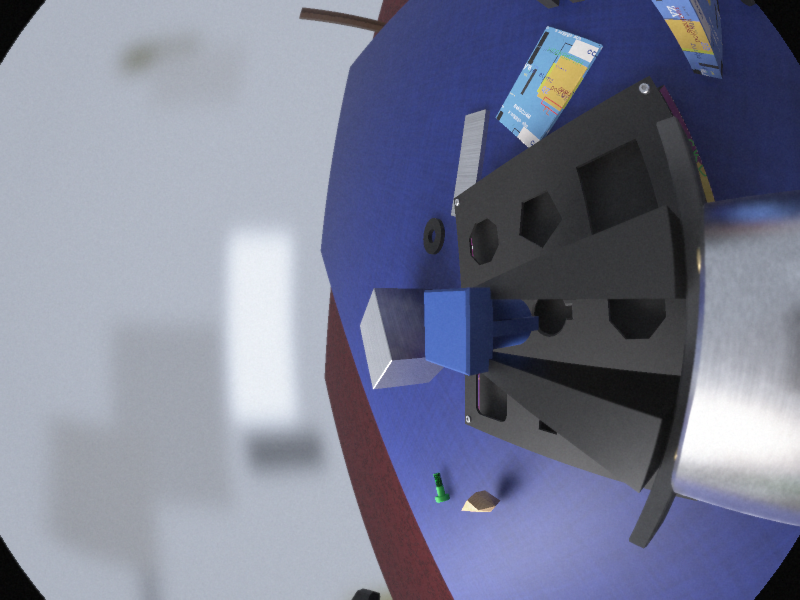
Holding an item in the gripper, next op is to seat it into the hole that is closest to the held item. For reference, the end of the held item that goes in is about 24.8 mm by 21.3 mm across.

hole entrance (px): x=548, y=313
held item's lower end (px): x=514, y=321
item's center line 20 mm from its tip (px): x=482, y=325
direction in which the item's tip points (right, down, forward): [0.91, -0.03, 0.42]
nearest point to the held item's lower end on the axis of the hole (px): x=516, y=315
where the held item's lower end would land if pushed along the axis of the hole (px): x=546, y=319
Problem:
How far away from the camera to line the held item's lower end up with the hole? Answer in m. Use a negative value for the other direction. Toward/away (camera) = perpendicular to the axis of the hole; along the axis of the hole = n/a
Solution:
-0.001
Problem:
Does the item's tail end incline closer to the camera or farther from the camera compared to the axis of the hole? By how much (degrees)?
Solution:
2 degrees closer
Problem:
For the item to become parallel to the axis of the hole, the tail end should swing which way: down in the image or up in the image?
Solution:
up
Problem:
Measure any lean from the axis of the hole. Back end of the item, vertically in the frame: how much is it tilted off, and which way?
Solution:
2°, down
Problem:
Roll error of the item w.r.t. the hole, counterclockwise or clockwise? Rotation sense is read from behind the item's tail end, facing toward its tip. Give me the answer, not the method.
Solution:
clockwise
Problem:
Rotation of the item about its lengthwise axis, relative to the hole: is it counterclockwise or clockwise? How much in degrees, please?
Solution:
6 degrees clockwise
